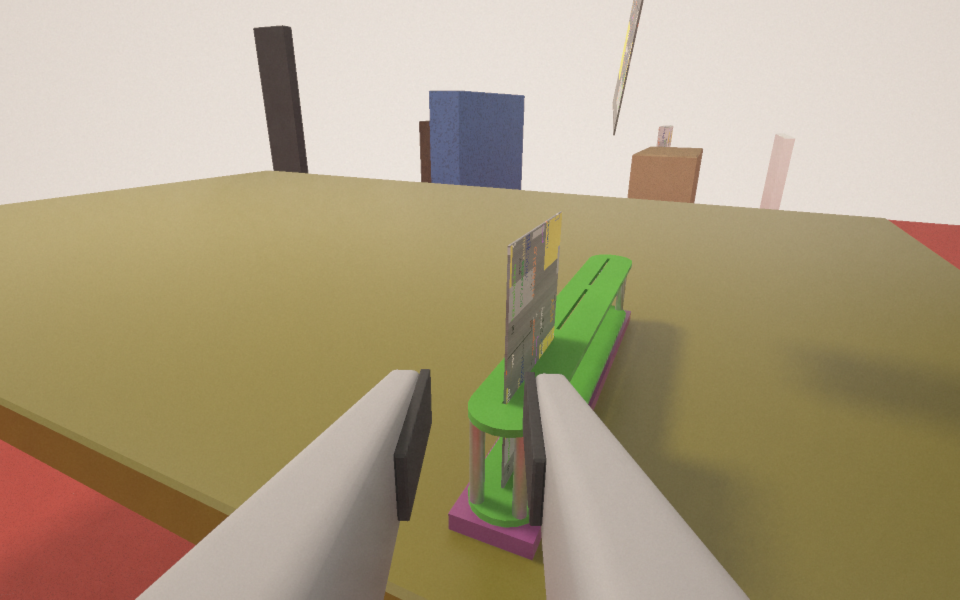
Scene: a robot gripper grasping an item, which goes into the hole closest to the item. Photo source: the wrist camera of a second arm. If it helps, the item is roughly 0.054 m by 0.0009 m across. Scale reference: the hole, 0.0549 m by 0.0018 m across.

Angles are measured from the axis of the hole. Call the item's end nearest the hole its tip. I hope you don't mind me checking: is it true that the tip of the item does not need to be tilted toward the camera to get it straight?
No

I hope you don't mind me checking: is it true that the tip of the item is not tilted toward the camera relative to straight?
Yes

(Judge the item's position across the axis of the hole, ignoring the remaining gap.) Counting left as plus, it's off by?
1.0 mm

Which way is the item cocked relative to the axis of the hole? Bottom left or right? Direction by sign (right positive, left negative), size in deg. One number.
-6

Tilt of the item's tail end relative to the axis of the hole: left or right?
right

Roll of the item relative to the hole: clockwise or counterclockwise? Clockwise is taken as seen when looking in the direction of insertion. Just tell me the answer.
counterclockwise

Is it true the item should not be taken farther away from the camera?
No

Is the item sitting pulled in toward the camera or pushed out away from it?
Pulled in toward the camera, 6.2 mm.
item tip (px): [613, 117]
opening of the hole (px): [600, 270]
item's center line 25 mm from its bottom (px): [624, 64]
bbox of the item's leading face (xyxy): [612, 102, 614, 134]
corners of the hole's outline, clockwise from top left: [607, 258], [610, 258], [591, 284], [588, 284]
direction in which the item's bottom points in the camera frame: [-0.04, 0.78, 0.62]
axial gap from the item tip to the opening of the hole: 83.5 mm
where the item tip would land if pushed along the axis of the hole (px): [598, 273]
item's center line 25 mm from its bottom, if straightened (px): [619, 62]
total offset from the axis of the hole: 6.3 mm
